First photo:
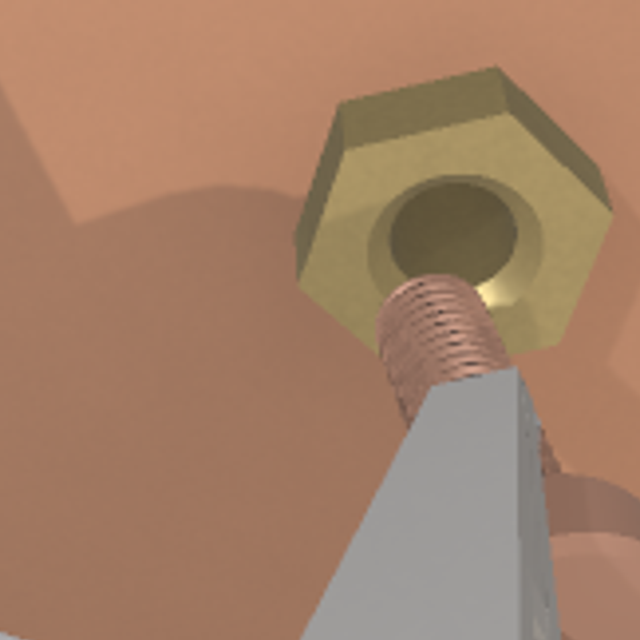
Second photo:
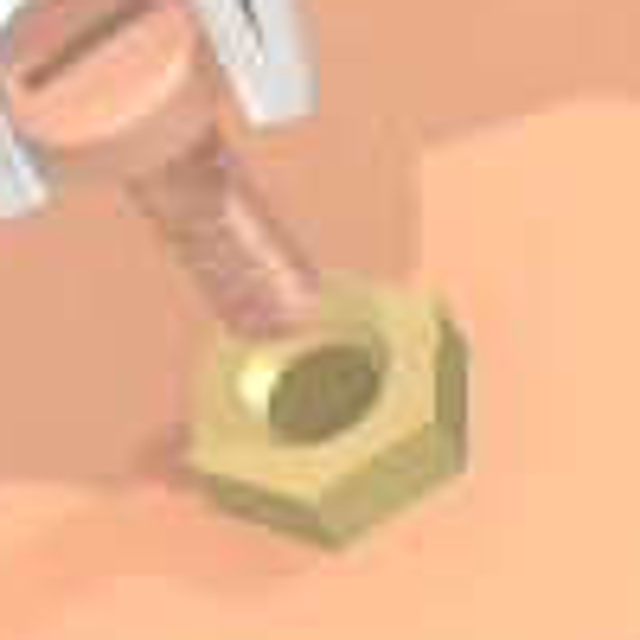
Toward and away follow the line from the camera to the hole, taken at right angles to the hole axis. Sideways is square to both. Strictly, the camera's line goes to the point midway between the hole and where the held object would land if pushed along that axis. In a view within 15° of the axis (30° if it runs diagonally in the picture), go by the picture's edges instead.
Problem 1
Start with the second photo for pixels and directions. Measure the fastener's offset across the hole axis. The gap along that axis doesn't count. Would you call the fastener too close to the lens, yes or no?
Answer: No
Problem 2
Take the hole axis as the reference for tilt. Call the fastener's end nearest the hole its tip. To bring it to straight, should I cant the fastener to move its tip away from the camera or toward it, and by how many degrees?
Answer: Tip toward the camera, 7.0°
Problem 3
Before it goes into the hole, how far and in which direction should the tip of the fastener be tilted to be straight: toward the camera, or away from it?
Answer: 7.0° toward the camera
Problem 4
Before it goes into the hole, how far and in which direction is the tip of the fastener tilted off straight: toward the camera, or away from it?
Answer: 7.0° away from the camera
